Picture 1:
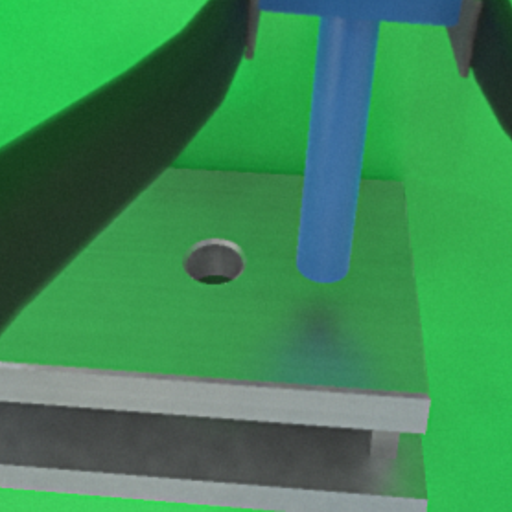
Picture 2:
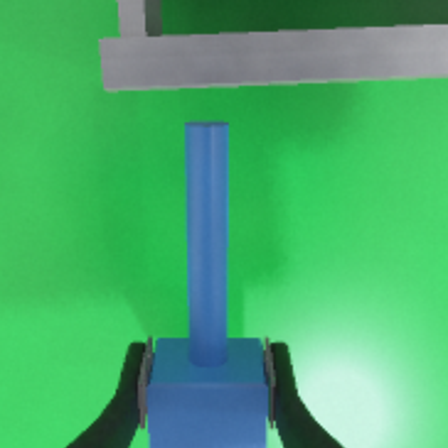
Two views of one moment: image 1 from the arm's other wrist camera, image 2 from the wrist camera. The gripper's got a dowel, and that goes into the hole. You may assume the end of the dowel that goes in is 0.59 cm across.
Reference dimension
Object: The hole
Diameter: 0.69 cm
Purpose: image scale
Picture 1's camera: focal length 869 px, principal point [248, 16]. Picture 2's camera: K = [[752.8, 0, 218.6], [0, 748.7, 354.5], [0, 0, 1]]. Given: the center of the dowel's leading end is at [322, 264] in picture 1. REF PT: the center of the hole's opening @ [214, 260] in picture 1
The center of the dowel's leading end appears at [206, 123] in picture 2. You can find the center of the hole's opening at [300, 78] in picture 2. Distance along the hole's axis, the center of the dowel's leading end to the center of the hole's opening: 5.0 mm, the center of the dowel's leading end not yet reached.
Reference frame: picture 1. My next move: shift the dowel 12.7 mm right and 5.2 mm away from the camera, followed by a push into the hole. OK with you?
Not yet. That move goes the wrong way. Swing the dowel's back end 2° left and 3° towards the camera, pivoting on its tip. Shift the dowel 12.7 mm left and 5.2 mm away from the camera. Then push it straight in.
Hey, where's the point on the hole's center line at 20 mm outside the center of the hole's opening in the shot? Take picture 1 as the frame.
[212, 125]
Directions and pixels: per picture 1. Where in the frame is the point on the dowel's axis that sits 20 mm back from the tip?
[339, 113]
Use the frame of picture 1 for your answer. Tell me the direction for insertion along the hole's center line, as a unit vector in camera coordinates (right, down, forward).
[-0.01, 0.89, 0.46]
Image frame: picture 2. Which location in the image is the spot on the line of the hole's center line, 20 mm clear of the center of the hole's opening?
[300, 224]
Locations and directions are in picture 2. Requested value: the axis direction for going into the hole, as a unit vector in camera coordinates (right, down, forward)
[-0.04, -0.93, -0.37]
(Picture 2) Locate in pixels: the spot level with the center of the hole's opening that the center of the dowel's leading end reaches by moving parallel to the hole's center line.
[204, 84]
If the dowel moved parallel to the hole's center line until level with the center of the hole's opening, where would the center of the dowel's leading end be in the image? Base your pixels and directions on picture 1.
[320, 296]
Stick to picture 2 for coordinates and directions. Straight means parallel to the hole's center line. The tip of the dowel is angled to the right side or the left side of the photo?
It is angled to the right side.
